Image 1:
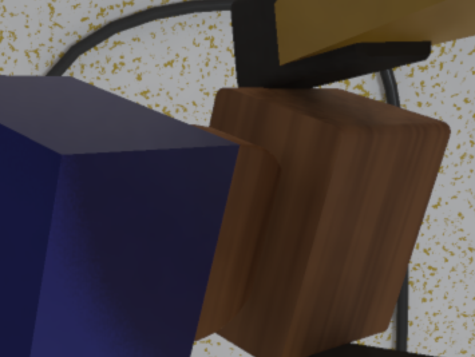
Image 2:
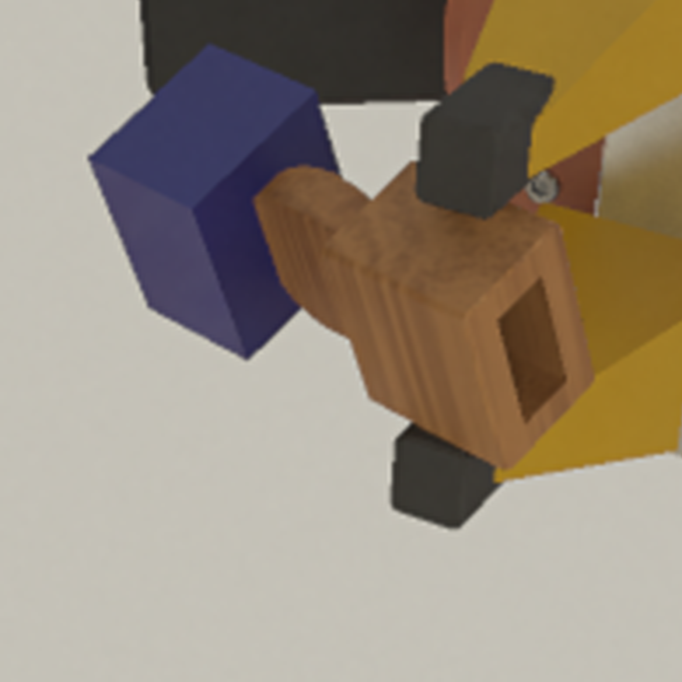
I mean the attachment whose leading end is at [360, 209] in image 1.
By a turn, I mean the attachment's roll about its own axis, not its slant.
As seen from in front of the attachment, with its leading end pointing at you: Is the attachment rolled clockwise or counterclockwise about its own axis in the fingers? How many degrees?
Counterclockwise, 23.6°
